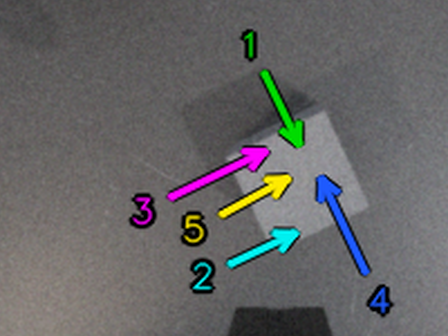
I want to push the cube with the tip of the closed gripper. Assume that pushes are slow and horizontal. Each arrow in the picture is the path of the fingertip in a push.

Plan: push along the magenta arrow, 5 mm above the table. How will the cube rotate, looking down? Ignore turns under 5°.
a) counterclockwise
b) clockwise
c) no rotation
b
